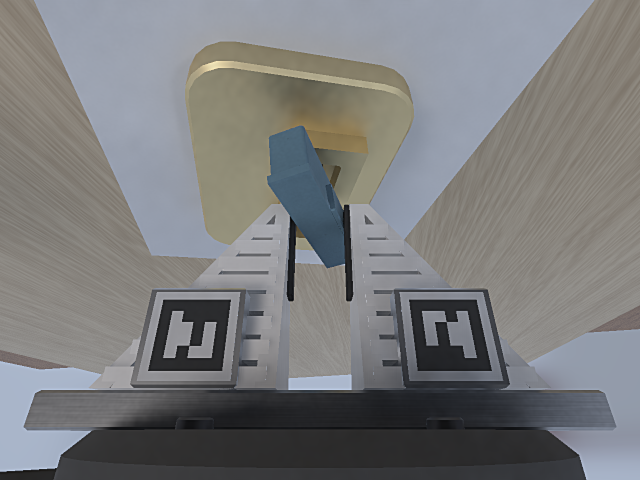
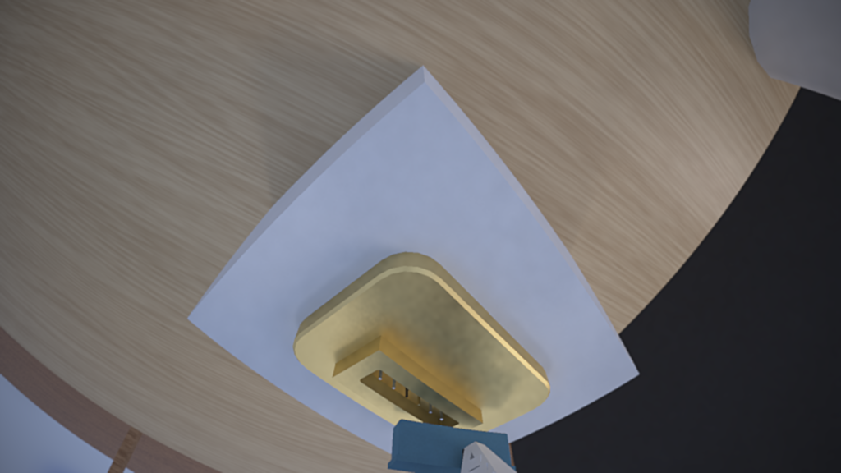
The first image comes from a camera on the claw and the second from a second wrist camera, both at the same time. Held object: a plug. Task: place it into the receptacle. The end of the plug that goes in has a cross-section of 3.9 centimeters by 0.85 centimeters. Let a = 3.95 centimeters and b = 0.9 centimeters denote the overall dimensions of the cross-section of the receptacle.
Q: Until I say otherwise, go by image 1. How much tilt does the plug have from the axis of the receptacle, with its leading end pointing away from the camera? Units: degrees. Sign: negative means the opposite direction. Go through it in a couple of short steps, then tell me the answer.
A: Leading end at (313,183)
10 mm back along its center line: (317,213)
If it were straight, that would be at (314,215)
The difference has a component of 1.2 px towards the camera
At about 2.21 px/mm, that's 1.2 / 2.21 = 0.5 mm
Its back end leans asin(0.5 / 10) = 3° that way, so its leading end points away from the camera
Answer: 3

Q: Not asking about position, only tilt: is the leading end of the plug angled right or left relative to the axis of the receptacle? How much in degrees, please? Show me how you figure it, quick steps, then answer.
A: Leading end at (313,183)
10 mm back along its center line: (317,213)
If it were straight, that would be at (314,215)
The difference has a component of 3.3 px right
At about 3.97 px/mm, that's 3.3 / 3.97 = 0.8 mm
Its back end leans asin(0.8 / 10) = 5° that way, so its leading end points left
Answer: left, 5 deg

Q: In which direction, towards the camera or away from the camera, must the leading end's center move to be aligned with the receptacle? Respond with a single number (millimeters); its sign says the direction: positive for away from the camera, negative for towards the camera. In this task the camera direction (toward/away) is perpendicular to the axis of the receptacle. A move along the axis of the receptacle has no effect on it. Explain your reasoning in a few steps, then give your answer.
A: Image 1: leading end at (313,183), receptacle at (312,206)
Image 2: leading end at (452,432), receptacle at (412,404)
Let g be the gap along the axis, d the offset away from image 1's camera, and s the offset to the right in image 1
s ≈ 0.5 mm
In image 1 it looks -6.1 mm out along the axis: 0.82 g + 0.57 d = -6.1
In image 2 it looks 9.6 mm out along the axis: 0.82 g - 0.34 d + 0.46 s = 9.6
Solving: g = 4.4 mm, d = -17.0 mm
Answer: 17.0

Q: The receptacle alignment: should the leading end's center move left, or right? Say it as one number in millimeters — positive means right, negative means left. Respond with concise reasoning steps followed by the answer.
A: Leading end at (313,183), receptacle at (312,206)
Gap along the axis ≈ 4.4 mm
Pushed straight in, it lands at (313,170)
Its miss has a component of 1.6 px right
Scale that way ≈ 3.42 px/mm
Offset = 1.6 / 3.42 = 0.5 mm
Answer: -0.5

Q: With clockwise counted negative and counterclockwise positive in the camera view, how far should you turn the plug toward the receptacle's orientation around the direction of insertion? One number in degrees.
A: -29°

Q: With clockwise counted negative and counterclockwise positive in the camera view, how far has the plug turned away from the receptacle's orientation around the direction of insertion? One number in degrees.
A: +29°

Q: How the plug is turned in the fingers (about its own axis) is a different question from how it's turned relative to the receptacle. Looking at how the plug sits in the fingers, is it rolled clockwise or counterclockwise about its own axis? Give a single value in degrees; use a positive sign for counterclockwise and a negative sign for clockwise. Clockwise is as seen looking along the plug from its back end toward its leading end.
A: 18
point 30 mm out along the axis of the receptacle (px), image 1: (315,297)
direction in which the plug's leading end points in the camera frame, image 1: [-0.12, -0.83, 0.54]
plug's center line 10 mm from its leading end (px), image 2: (453,459)
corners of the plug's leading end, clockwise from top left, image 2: (400,418), (508,433), (496,442), (392,428)
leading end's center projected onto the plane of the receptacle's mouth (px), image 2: (451,421)

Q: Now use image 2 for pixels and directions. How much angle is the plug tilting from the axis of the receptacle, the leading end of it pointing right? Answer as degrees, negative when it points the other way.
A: 1

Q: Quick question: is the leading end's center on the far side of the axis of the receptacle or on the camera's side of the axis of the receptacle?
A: far side

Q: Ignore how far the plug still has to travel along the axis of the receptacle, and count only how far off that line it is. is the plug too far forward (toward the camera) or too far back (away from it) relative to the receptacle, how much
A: too far back, 11.3 mm
